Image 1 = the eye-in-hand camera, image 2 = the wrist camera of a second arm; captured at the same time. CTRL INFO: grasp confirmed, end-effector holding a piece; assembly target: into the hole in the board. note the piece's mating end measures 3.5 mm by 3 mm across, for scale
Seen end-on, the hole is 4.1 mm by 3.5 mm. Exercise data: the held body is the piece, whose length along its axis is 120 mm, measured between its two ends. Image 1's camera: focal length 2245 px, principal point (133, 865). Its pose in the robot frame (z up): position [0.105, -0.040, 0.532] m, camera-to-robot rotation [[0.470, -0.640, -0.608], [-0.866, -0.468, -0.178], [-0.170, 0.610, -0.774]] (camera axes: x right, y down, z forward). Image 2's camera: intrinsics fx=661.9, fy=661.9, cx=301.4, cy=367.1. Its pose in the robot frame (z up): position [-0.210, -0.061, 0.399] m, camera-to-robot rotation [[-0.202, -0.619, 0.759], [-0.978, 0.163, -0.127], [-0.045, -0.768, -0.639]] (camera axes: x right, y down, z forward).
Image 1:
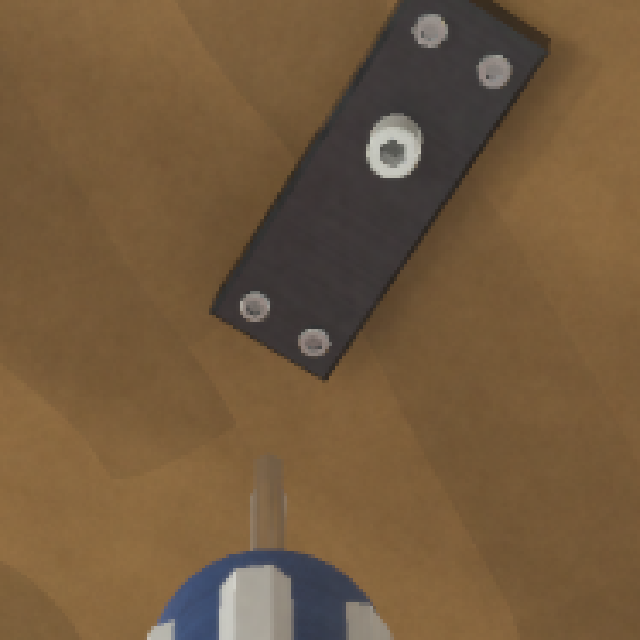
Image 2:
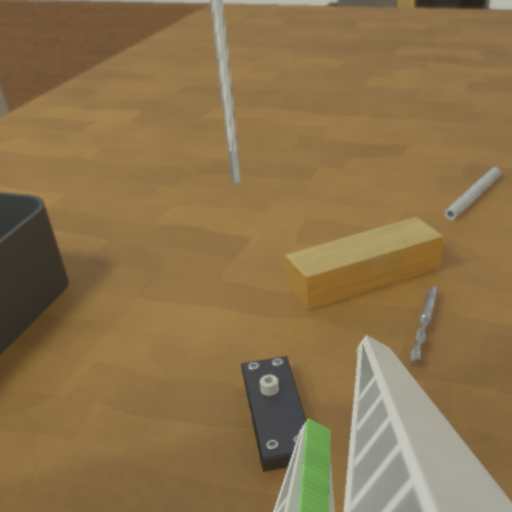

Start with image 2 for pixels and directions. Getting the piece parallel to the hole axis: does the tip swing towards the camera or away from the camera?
away

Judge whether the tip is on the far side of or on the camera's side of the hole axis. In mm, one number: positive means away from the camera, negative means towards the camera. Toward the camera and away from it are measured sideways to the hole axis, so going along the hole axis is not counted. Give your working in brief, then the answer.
Image 2: tip at (237, 182), hole at (268, 380)
Image 1: tip at (268, 466), hole at (393, 153)
Let g be the gap along the axis, d the offset away from image 2's camera, and s the offset to the right in image 2
s ≈ -3.7 mm
In image 2 it looks 63.1 mm out along the axis: 0.76 g + 0.65 d + 0.01 s = 63.1
In image 1 it looks 34.7 mm out along the axis: 0.35 g - 0.84 d + 0.4 s = 34.7
Solving: g = 88.4 mm, d = -6.2 mm
Final answer: -6.2

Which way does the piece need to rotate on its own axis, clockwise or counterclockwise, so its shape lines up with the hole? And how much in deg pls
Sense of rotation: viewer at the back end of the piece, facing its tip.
Unclear from this view: somewhere between 9° clockwise and 24° counterclockwise. A closer look or another angle would help.

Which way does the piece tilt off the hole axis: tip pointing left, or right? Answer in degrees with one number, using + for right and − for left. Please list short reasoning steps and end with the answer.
Tip at (237, 182)
50 mm back along its center line: (216, 2)
If it were straight, that would be at (216, 5)
The difference has a component of 0.2 px left
At about 3.66 px/mm, that's 0.2 / 3.66 = 0.1 mm
Its back end leans asin(0.1 / 50) = 0° that way
Final answer: 0

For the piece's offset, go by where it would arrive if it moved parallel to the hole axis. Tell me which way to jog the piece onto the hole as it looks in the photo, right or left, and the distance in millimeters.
Right, 3.7 millimeters
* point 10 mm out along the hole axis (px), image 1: (387, 180)
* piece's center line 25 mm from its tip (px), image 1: (268, 544)
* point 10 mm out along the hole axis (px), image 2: (266, 361)
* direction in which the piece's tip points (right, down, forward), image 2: [0.07, 0.88, 0.46]
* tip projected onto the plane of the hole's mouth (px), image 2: (260, 390)
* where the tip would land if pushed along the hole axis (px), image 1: (346, 171)

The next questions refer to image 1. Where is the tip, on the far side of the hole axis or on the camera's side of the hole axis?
far side

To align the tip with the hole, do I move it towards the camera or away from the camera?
towards
